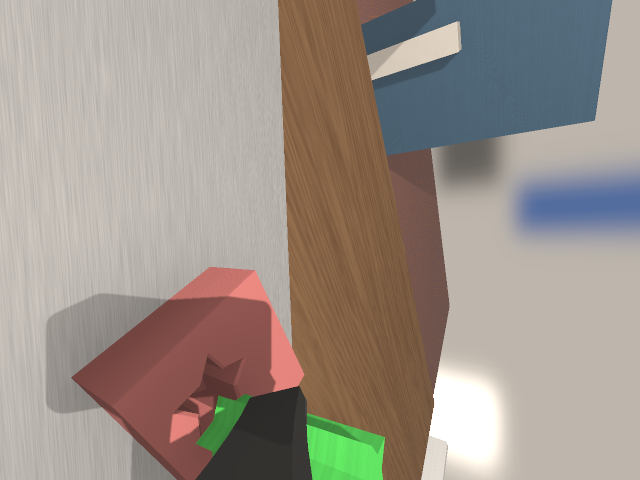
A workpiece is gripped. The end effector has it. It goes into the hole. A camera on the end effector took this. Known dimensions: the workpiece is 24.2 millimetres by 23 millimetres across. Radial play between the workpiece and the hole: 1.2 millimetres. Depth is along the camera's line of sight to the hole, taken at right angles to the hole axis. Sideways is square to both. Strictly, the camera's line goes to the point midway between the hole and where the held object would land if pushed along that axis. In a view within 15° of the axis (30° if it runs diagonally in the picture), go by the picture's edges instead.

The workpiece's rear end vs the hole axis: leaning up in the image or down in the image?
up
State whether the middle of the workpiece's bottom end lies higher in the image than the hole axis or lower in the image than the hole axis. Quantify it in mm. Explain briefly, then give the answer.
Tip at (224, 425), hole at (217, 393)
Gap along the axis ≈ 2.6 mm
Pushed straight in, it lands at (219, 423)
Its miss has a component of 25.4 px down in the image
Scale that way ≈ 3.25 px/mm
Offset = 25.4 / 3.25 = 7.8 mm
Answer: 7.8 mm lower
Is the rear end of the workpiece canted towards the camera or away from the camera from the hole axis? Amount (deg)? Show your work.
If it were straight, the workpiece would be seen about 48° from end-on
It's seen about 52° from end-on
Its rear end leans 52 - 48 = 4° away from the camera, so its tip points towards the camera
Answer: 4 deg away
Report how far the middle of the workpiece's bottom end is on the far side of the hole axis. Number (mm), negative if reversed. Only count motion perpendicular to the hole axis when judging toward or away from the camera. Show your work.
Tip at (224, 425), hole at (217, 393)
Gap along the axis ≈ 2.6 mm
Pushed straight in, it lands at (219, 423)
Its miss has a component of 16.1 px away from the camera
Scale that way ≈ 1.85 px/mm
Offset = 16.1 / 1.85 = 8.7 mm
Answer: 8.7
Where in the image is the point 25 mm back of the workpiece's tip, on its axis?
(280, 447)
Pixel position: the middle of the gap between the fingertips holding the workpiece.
(293, 424)
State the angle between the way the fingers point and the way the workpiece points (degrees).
63
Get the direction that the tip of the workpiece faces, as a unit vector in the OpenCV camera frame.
[-0.89, 0.01, 0.46]
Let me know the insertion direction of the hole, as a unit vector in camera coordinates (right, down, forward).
[-0.84, 0.00, 0.54]
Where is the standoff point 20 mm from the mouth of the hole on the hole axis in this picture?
(255, 410)
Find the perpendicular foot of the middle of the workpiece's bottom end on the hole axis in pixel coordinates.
(221, 395)
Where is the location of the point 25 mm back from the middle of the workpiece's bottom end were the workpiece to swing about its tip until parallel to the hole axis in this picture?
(275, 452)
